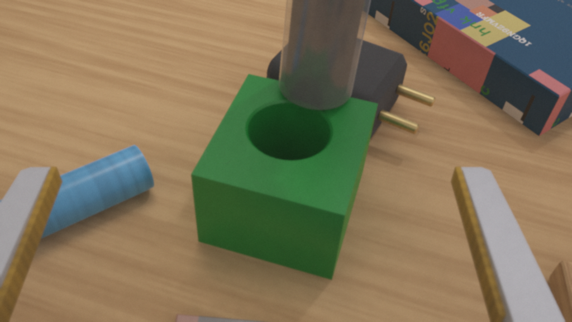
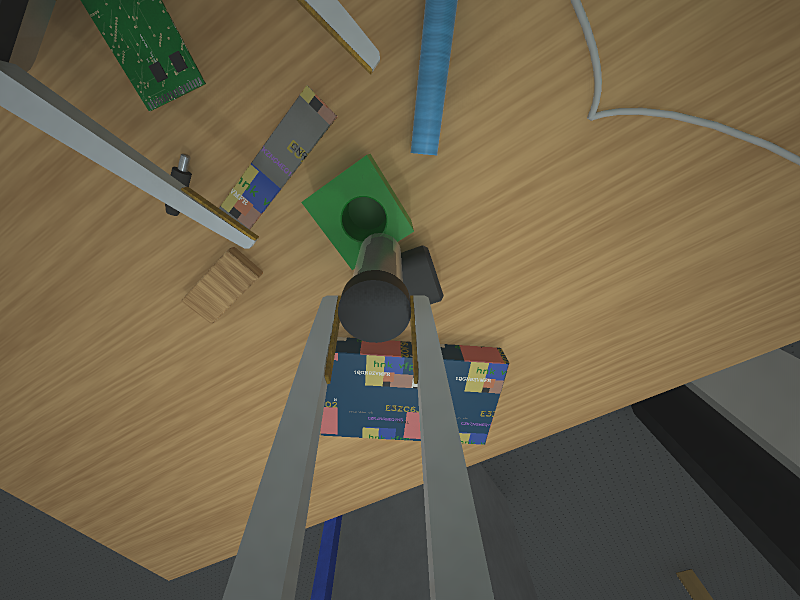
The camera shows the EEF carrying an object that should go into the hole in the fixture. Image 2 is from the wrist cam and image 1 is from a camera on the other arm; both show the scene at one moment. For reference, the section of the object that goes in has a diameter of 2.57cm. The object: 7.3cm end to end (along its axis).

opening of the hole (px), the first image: [289, 128]
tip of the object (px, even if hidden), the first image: [315, 88]
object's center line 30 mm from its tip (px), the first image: [326, 11]
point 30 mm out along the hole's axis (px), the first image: [294, 52]
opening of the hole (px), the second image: [364, 220]
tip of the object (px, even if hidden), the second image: [380, 252]
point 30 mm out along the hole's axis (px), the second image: [359, 232]
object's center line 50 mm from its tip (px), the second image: [377, 288]
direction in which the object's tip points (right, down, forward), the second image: [0.00, -0.46, 0.89]
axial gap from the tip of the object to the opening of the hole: 1 mm
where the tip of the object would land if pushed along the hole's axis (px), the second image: [380, 252]
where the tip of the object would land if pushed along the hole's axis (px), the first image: [315, 89]

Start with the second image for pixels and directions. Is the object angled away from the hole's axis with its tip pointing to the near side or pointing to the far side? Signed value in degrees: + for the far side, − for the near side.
-2.4

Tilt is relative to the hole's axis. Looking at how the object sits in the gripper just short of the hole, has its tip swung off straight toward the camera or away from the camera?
Its tip has swung 2.4° toward the camera.

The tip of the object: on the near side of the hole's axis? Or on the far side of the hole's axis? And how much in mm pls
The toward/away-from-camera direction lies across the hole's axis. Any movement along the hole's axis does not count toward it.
far side, 17 mm

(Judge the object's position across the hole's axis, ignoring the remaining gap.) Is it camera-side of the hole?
No.

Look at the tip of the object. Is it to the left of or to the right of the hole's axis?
right

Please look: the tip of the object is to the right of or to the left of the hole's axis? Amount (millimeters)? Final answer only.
right, 14 mm

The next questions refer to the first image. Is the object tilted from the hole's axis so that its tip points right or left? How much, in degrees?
left, 1.7°

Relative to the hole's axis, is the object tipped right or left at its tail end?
right
